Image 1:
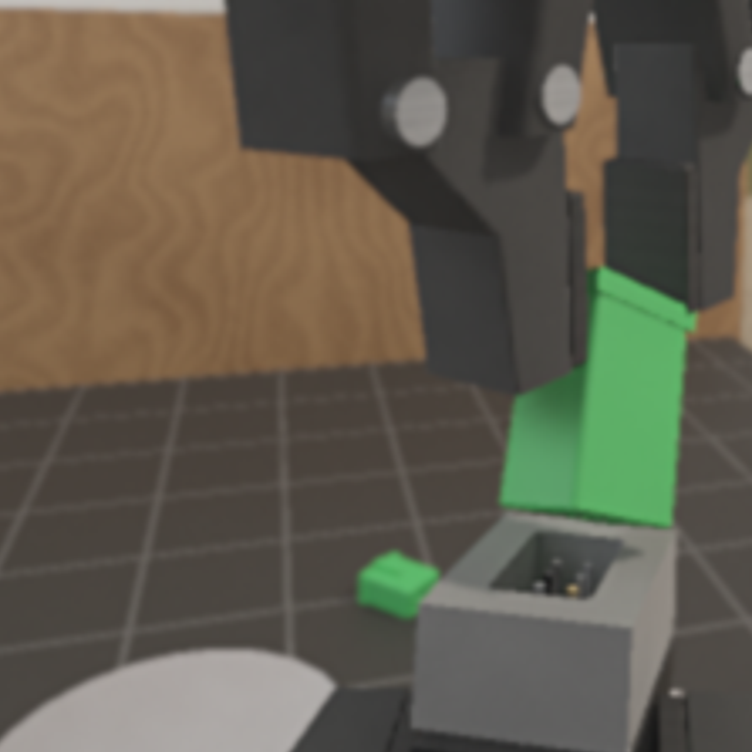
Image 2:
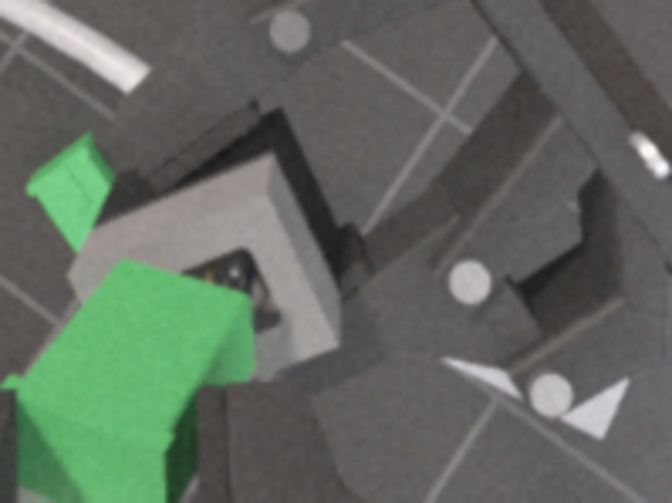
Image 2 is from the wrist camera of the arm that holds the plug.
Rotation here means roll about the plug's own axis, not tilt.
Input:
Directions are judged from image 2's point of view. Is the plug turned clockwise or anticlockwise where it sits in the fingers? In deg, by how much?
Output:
3 degrees anticlockwise
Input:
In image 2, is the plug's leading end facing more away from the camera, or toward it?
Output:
away
